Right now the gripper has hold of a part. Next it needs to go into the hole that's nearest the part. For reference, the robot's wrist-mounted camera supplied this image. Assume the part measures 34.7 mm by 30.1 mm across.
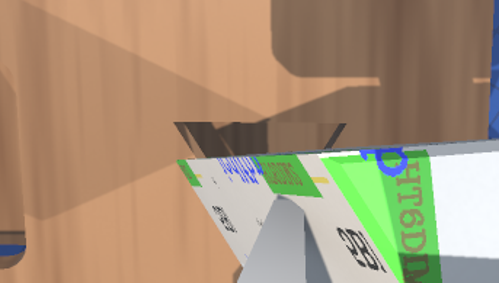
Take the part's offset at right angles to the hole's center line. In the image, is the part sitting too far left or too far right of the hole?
Right
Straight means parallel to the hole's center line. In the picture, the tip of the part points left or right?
left
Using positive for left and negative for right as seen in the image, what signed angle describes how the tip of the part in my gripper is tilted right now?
15°
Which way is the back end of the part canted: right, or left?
It's canted right.
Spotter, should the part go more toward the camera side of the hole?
No
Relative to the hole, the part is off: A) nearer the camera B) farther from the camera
A
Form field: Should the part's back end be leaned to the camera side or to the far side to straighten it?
The back end should be leaned 28° to the far side.
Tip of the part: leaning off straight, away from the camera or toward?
Away
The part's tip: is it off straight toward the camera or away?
Away, by 28°.
